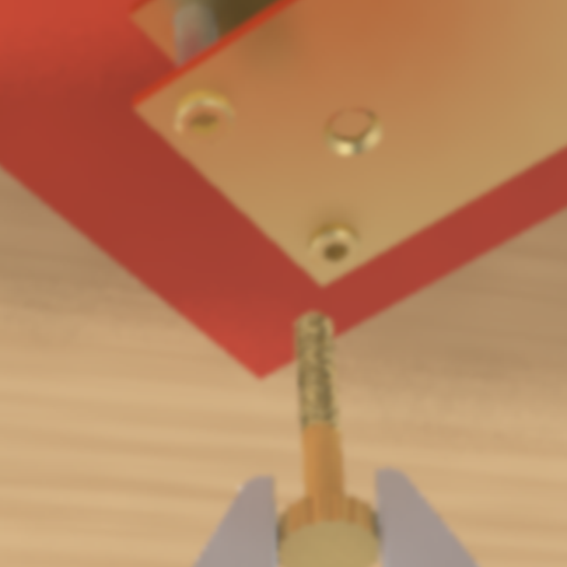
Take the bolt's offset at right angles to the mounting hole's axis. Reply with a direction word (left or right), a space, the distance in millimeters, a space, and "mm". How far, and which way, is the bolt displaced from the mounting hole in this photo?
left 8.2 mm

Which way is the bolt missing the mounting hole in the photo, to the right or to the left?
It's missing it to the left.

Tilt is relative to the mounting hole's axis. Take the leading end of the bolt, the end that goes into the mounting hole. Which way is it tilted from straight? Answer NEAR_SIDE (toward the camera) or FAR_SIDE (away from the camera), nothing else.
FAR_SIDE

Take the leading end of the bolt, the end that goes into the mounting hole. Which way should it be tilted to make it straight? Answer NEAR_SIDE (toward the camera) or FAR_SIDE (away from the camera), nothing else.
NEAR_SIDE

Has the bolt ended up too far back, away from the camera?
Yes

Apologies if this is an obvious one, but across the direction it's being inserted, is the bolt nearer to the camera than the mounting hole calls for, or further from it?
further

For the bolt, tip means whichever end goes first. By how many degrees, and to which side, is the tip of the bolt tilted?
4° to the right

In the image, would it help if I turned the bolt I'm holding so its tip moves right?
No

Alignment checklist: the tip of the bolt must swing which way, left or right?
left
